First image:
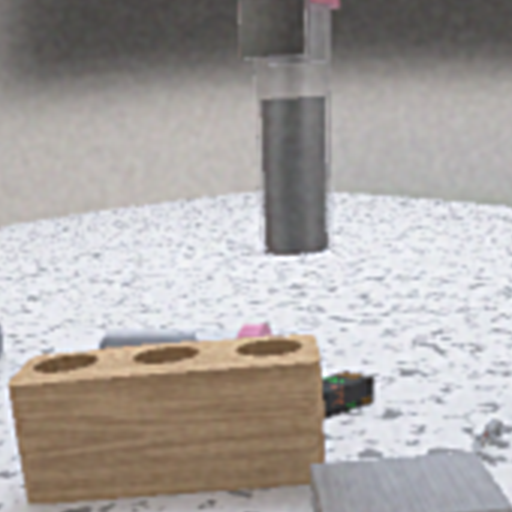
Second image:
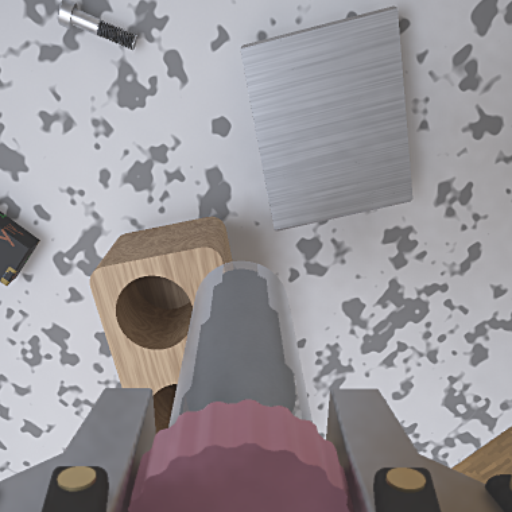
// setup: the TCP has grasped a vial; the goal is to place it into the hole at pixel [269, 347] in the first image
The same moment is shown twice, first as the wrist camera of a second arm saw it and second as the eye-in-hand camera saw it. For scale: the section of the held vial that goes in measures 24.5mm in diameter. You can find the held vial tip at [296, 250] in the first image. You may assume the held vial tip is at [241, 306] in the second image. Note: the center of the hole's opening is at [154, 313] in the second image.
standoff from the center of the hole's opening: 40.8 mm
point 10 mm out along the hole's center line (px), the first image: [267, 321]
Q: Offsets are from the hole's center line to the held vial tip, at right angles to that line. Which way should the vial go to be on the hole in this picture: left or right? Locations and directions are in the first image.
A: left
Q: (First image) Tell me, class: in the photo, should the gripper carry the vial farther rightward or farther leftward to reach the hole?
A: It should carry it farther leftward.
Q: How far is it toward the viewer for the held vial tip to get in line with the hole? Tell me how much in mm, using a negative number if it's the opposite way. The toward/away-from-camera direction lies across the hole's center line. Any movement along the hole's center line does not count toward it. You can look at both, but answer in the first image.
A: -31.5
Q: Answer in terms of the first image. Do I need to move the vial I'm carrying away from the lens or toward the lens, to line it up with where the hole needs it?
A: I need to move it away from the lens.
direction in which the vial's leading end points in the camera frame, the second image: [0.01, -0.49, 0.87]
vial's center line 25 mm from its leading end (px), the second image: [241, 343]
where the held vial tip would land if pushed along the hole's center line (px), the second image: [241, 263]
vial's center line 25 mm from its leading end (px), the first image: [294, 176]
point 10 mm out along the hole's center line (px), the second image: [150, 324]
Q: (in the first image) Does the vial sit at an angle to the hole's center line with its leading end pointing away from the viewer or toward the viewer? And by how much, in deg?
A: 0°
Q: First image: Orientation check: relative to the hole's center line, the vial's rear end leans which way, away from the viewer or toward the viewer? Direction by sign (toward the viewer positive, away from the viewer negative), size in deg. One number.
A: 0
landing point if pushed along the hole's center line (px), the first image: [301, 367]
